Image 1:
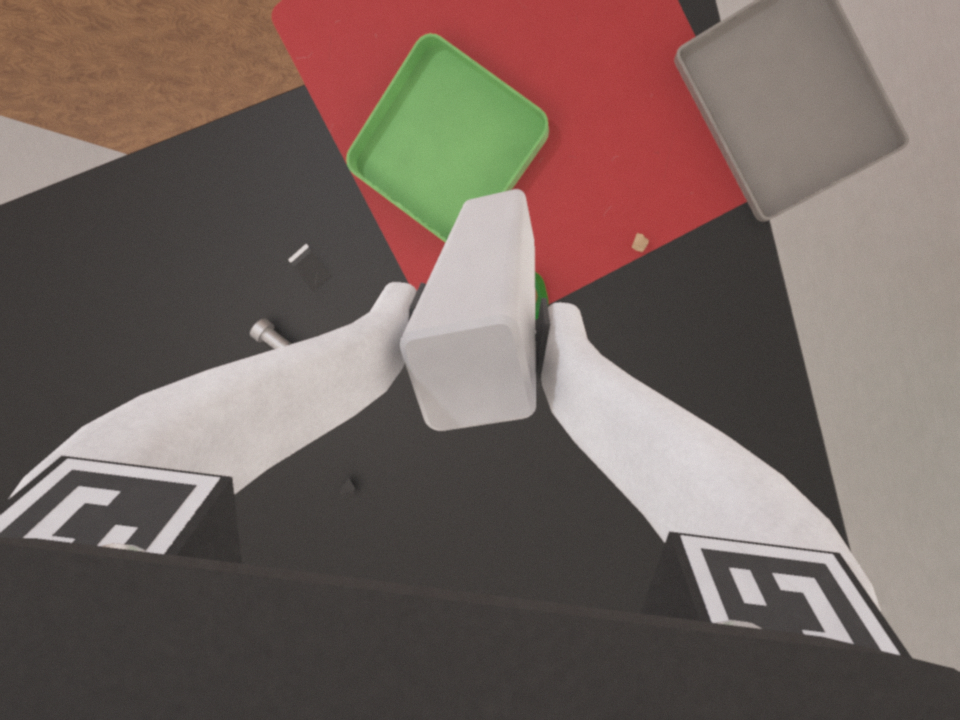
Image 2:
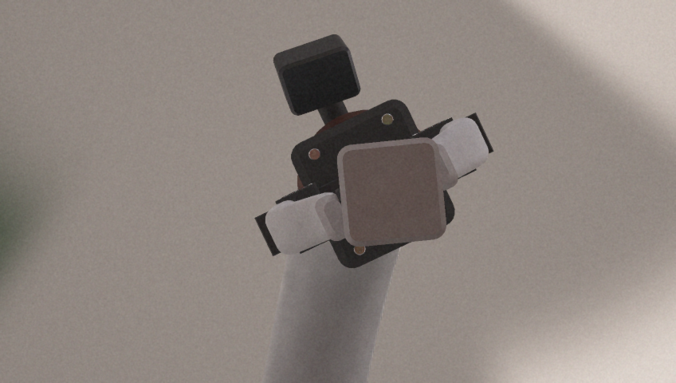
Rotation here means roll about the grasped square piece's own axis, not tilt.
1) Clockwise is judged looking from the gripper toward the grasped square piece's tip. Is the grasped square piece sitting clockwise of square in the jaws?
No
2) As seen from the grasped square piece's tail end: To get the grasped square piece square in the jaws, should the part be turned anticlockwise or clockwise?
Clockwise
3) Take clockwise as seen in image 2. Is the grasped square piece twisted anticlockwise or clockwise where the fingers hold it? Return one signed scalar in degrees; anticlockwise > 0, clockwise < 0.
-20
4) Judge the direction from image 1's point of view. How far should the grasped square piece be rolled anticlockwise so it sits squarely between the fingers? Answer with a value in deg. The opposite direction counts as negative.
-20
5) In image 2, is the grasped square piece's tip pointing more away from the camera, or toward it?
Toward
